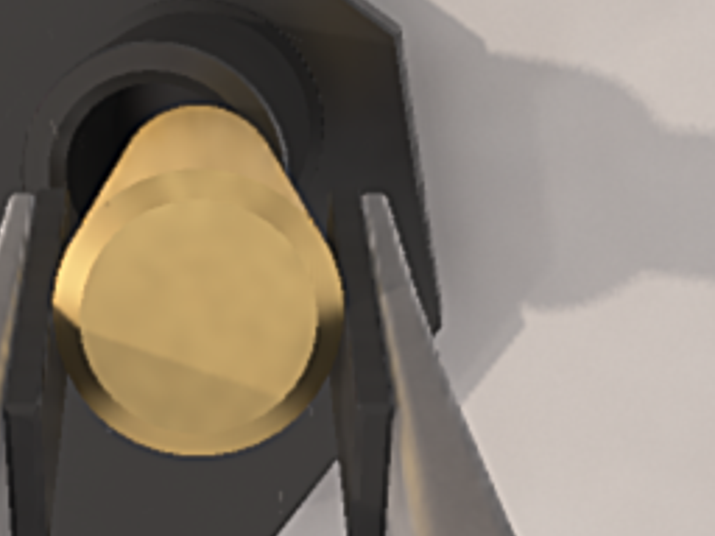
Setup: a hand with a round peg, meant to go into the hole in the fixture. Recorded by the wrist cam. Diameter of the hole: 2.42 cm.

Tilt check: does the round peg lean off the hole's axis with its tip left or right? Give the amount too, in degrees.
left, 7°
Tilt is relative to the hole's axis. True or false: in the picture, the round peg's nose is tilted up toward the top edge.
False
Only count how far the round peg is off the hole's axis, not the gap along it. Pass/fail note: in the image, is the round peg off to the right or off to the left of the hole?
Off to the right
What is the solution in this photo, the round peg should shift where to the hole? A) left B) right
A
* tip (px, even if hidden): [198, 184]
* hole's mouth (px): [153, 176]
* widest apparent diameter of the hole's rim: 185 px
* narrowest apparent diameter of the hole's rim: 178 px
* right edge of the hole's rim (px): [245, 178]
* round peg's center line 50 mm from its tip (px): [198, 225]
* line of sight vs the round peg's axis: 5°
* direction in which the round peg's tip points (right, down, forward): [0.00, -0.11, 0.99]
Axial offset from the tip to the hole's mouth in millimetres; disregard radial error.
Unclear from nearly end-on: about 0 to 13 mm. A look from the side would help.
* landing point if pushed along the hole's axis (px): [201, 179]
